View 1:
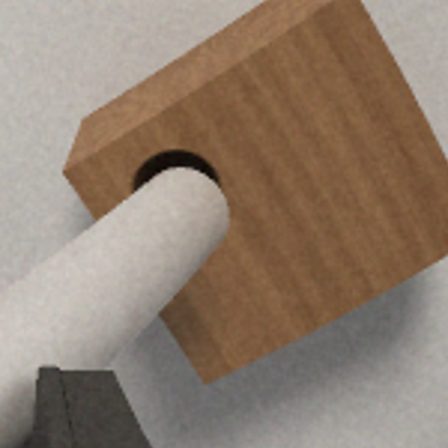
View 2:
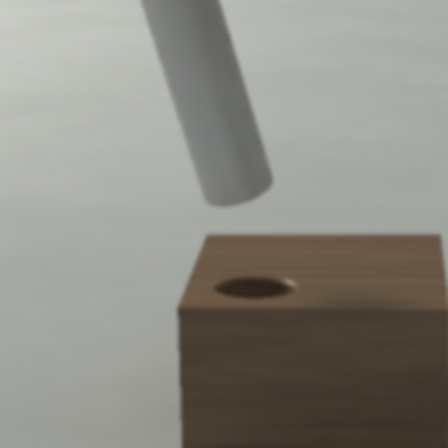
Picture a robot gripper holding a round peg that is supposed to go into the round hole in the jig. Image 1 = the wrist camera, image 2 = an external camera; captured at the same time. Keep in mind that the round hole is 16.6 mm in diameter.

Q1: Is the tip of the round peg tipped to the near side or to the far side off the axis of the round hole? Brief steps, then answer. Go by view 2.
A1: If it were straight, the round peg would be seen about 78° from end-on
It's seen about 64° from end-on
Its back end leans 78 - 64 = 14° to the near side, so its tip points to the far side
Answer: far side
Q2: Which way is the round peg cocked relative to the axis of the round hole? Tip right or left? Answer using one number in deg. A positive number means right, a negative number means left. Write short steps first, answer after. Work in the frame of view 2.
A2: Tip at (238, 188)
30 mm back along its center line: (199, 62)
If it were straight, that would be at (235, 47)
The difference has a component of 35.6 px left
At about 4.86 px/mm, that's 35.6 / 4.86 = 7.3 mm
Its back end leans asin(7.3 / 30) = 14° that way, so its tip points right
Answer: 14
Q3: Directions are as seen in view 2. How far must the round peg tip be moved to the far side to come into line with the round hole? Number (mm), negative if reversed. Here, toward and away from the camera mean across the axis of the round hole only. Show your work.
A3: View 2: tip at (238, 188), round hole at (255, 287)
View 1: tip at (184, 213), round hole at (176, 194)
Let g be the gap along the axis, d the offset away from view 2's camera, and s the offset to the right in view 2
s ≈ -3.2 mm
In view 2 it looks 21.0 mm out along the axis: 0.96 g + 0.27 d = 21.0
In view 1 it looks 1.5 mm across the axis (right is positive): 0.78 d + 0.62 s = 1.5
Solving: g = 20.6 mm, d = 4.5 mm
Answer: -4.5
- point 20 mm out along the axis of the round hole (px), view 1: (173, 241)
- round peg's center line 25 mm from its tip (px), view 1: (120, 273)
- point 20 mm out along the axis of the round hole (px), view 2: (253, 195)
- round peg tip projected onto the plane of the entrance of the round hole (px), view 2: (240, 281)
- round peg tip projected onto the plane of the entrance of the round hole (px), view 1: (185, 167)
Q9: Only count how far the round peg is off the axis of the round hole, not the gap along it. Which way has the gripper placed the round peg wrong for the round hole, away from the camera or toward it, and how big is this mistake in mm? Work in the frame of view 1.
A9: Toward the camera, 5.3 mm.
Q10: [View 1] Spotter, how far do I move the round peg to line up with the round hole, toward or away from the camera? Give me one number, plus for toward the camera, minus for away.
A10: -5.3 mm
